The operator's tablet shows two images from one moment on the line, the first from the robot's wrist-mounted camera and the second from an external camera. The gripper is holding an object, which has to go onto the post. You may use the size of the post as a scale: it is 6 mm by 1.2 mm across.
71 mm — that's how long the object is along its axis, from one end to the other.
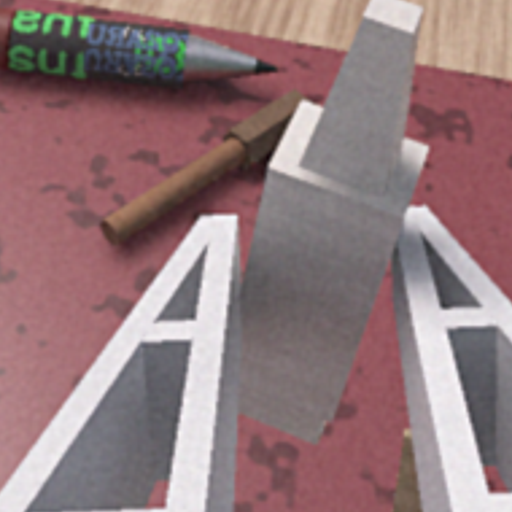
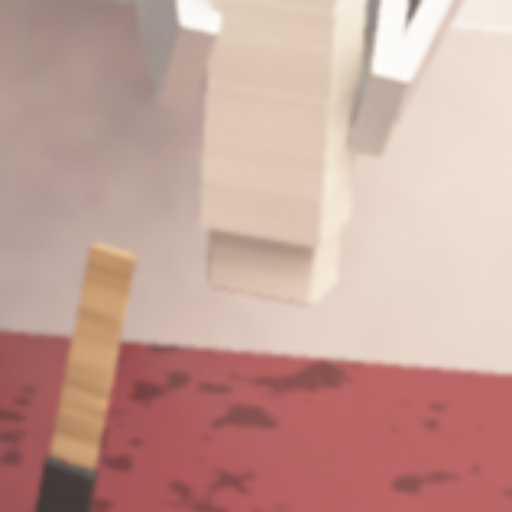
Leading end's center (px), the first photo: (279, 397)
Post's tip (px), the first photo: (426, 436)
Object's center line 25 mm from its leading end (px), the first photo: (311, 288)
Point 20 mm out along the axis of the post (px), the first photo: (442, 344)
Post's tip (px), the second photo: (113, 249)
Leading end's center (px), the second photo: (271, 284)
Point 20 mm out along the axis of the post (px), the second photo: (141, 106)
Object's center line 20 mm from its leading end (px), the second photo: (280, 133)
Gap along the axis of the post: 1 mm
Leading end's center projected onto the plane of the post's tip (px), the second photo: (269, 294)
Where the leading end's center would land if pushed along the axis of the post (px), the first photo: (279, 404)
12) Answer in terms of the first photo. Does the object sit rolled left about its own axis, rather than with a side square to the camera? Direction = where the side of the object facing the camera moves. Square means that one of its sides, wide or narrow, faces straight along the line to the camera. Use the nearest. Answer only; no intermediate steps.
Yes
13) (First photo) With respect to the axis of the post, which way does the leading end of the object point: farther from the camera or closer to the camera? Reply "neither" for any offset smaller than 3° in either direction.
neither
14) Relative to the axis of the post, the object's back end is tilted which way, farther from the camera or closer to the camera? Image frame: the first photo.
Closer
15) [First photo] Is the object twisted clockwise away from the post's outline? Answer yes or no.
Yes
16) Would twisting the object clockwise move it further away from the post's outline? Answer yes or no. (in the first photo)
Yes
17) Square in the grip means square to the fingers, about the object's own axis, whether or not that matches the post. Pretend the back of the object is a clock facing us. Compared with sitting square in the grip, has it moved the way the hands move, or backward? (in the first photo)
It has moved the way the hands move, 20°.
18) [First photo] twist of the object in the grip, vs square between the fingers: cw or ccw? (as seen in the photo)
cw
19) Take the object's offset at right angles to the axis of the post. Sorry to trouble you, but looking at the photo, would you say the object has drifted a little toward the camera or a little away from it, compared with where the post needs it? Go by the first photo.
away
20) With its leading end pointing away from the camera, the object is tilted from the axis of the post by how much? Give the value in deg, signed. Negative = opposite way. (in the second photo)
-3
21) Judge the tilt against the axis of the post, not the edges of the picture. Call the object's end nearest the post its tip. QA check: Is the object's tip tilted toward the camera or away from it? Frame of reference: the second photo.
The tip is tilted 3° toward the camera.
